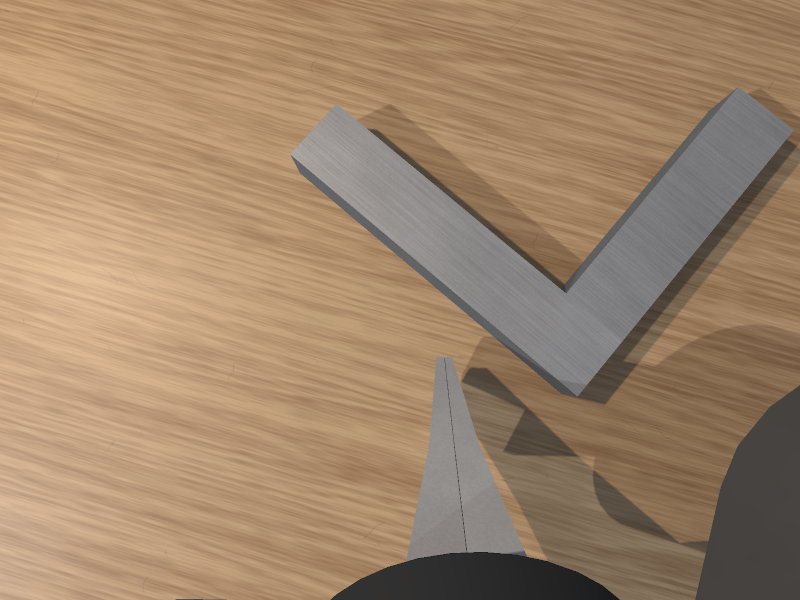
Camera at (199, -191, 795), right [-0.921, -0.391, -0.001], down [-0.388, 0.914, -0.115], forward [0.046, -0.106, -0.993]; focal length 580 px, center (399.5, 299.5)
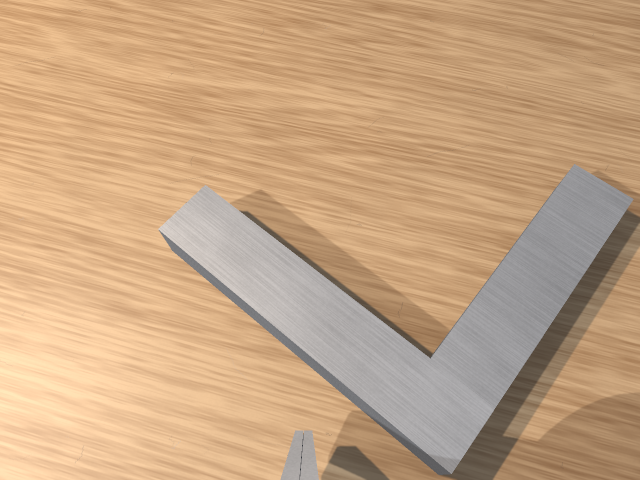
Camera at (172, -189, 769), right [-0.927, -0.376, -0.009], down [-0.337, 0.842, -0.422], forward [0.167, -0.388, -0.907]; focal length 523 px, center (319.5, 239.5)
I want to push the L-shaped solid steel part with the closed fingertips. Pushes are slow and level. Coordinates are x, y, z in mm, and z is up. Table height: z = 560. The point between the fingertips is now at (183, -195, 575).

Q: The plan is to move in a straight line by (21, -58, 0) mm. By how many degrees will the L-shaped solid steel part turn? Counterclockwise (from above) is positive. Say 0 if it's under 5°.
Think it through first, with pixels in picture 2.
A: The push goes from (304, 450) to (311, 283).
In picture 2, it goes mostly up.
The center of mass is at (408, 303).
The push's line passes left of the center of mass.
Pushing up, left of the center of mass, turns it clockwise.
Answer: -20
